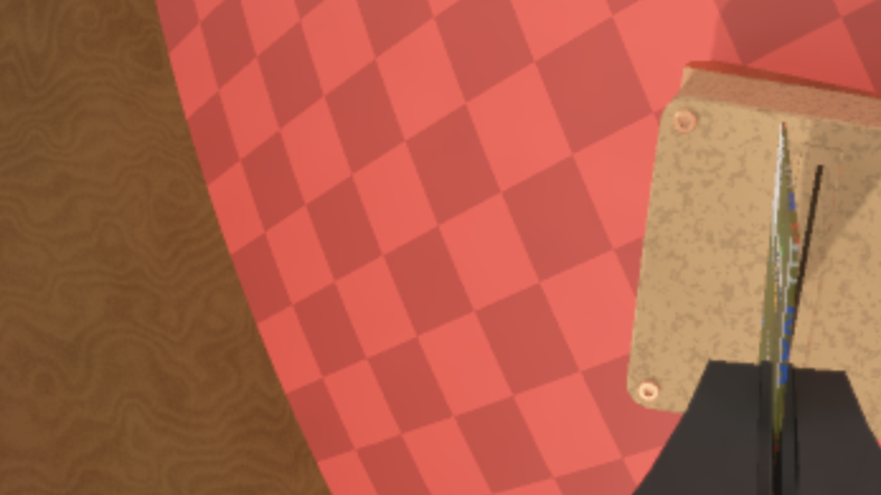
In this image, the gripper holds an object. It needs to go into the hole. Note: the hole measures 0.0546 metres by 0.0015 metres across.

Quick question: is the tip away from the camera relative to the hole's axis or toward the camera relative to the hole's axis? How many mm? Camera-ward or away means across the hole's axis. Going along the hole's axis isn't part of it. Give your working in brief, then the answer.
Tip at (770, 251), hole at (799, 282)
Gap along the axis ≈ 16.1 mm
Pushed straight in, it lands at (770, 230)
Its miss has a component of 53.6 px toward the camera
Scale that way ≈ 4.28 px/mm
Offset = 53.6 / 4.28 = 12.5 mm
Final answer: 12.5 mm toward

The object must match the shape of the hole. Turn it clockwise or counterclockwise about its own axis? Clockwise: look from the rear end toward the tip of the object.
Clockwise

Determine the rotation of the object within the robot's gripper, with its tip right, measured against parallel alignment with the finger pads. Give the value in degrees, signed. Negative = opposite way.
0
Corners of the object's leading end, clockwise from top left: (780, 128), (785, 128), (761, 366), (757, 365)
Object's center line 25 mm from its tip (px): (771, 292)
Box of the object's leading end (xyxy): [757, 128, 785, 366]
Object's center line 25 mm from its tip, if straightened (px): (771, 292)
